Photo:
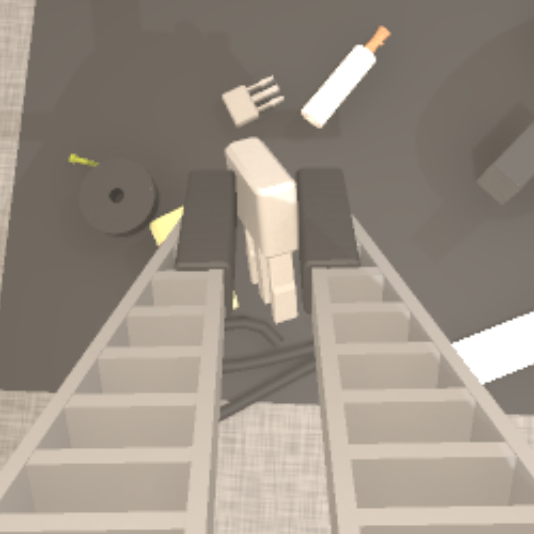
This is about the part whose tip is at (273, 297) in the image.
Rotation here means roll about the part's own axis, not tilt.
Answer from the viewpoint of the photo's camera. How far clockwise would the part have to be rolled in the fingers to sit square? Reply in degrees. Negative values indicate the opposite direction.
19.4
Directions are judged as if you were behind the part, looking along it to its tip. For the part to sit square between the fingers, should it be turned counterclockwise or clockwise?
clockwise
